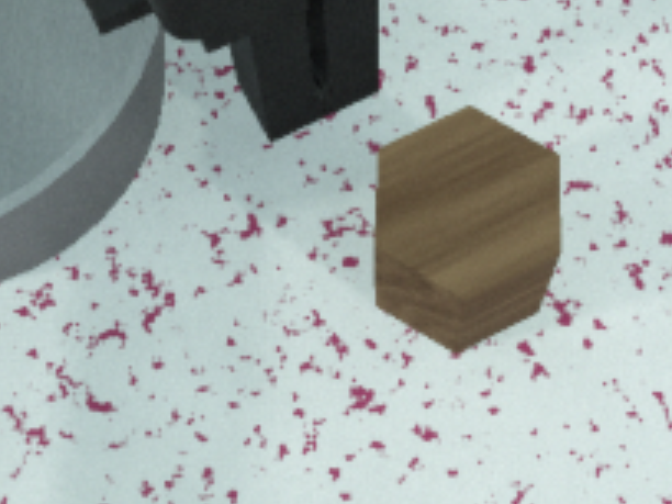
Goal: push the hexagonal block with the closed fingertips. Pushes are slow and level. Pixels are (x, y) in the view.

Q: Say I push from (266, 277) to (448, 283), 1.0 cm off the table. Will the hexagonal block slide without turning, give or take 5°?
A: No
